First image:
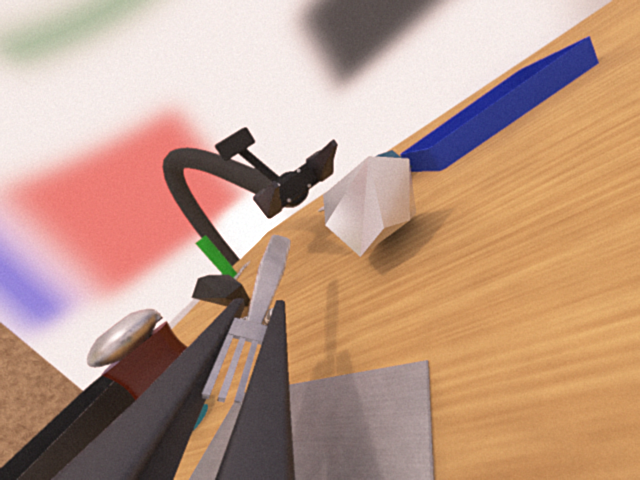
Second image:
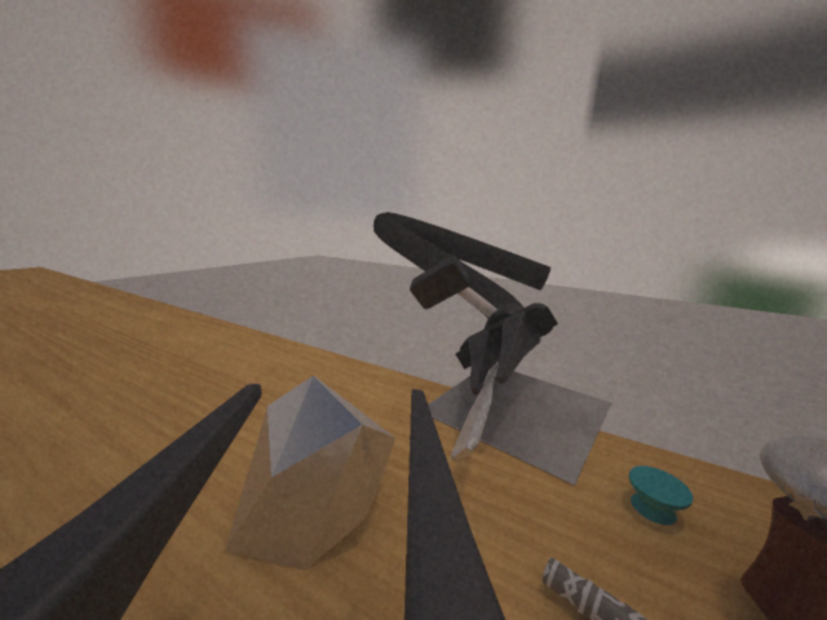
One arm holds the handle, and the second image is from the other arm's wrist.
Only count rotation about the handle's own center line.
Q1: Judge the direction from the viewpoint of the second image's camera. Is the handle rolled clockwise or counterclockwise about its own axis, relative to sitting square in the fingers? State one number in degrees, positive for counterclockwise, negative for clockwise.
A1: +17

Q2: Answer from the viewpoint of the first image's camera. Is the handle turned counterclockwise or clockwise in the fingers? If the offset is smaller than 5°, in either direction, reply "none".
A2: Clockwise

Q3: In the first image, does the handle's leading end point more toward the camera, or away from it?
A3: Away

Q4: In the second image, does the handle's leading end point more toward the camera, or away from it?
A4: Toward
